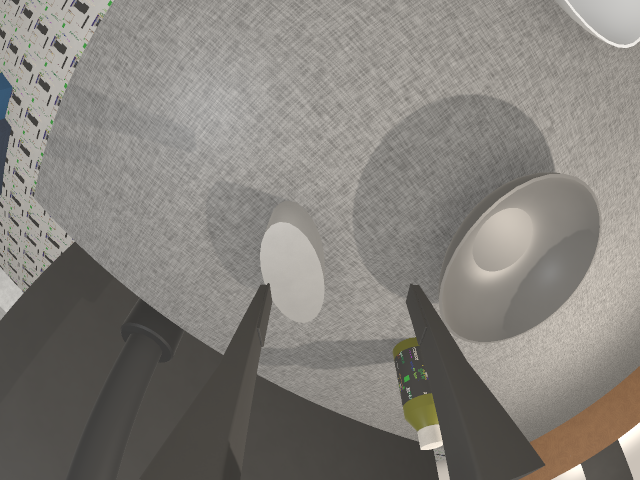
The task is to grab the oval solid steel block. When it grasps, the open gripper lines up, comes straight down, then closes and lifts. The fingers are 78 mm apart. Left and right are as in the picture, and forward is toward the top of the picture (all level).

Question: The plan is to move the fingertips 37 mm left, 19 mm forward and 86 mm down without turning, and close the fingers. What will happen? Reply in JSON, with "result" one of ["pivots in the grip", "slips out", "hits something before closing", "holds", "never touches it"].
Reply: {"result": "never touches it"}

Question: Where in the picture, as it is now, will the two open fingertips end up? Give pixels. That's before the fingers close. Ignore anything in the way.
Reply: [241, 200] and [338, 199]

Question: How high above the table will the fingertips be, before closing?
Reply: 23 mm

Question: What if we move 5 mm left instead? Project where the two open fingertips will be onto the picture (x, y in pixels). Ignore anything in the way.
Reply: [262, 292] and [399, 293]

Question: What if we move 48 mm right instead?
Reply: [355, 293] and [478, 289]

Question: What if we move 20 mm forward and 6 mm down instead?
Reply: [269, 257] and [411, 258]

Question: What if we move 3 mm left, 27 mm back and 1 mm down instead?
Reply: [272, 323] and [395, 323]
